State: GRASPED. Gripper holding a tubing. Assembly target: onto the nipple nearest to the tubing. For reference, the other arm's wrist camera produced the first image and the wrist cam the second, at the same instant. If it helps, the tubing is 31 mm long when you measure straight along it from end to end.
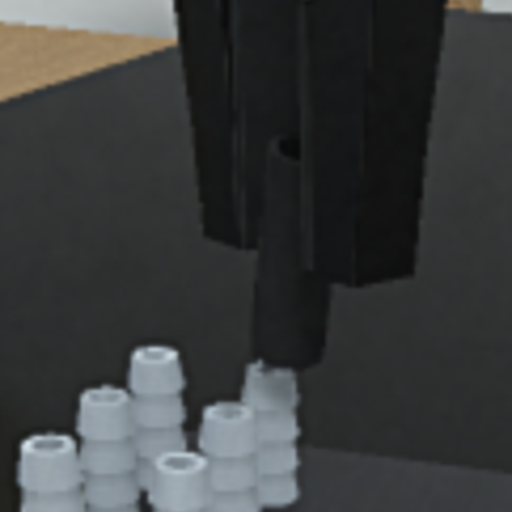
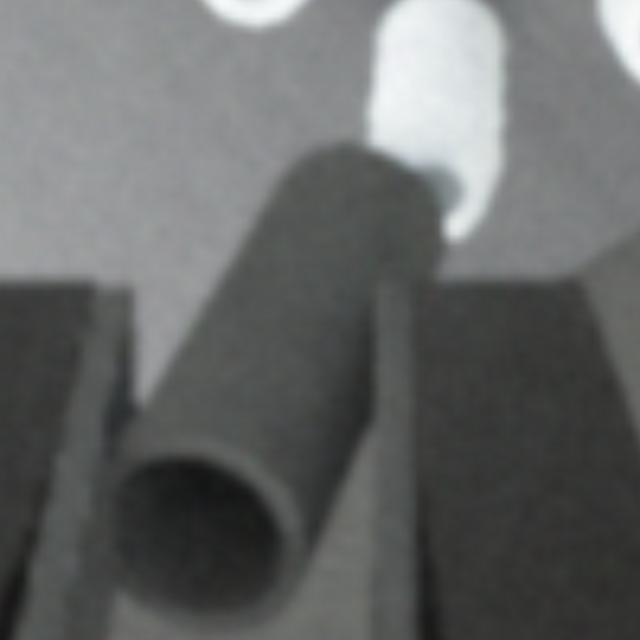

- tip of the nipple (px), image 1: [269, 369]
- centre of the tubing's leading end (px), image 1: [286, 351]
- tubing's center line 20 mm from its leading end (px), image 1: [300, 226]
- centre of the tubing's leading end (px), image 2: [359, 222]
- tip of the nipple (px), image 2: [432, 192]
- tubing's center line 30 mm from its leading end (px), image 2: [204, 521]
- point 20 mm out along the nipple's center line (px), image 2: [420, 378]
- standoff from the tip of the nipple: 4.0 mm
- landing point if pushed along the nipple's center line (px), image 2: [363, 189]
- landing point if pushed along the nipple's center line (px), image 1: [286, 377]
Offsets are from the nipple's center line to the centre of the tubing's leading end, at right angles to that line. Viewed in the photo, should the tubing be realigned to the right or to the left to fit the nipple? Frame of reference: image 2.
Right
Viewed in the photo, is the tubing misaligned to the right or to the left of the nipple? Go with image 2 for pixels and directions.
Left
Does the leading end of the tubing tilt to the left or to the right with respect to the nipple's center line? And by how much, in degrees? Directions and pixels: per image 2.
right, 11.2°
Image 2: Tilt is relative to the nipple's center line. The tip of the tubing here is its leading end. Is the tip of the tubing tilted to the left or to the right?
The tip is tilted to the right.
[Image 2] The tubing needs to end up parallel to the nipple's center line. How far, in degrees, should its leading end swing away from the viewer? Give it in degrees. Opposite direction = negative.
-0.1
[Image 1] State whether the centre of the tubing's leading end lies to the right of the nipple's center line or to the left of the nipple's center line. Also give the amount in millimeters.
right, 2.4 mm
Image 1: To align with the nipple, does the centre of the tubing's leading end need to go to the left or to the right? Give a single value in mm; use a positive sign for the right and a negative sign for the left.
-2.4
